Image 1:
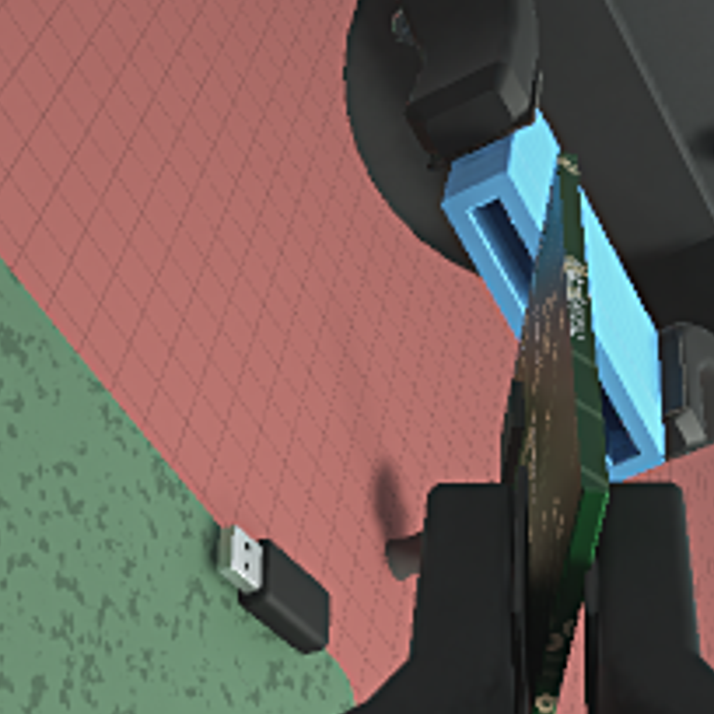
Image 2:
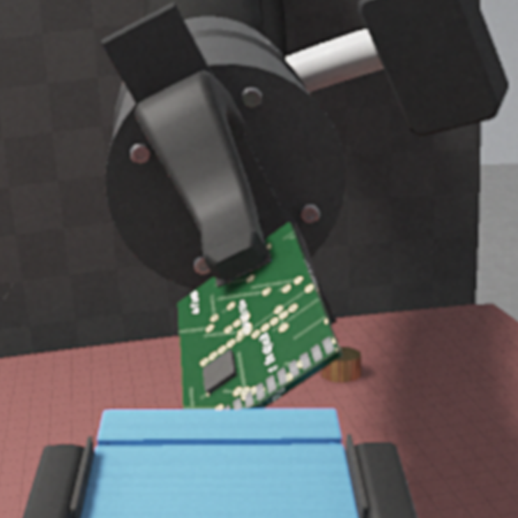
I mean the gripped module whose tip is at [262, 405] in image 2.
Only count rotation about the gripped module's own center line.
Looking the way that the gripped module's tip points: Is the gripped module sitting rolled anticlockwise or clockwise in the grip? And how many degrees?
clockwise, 11°
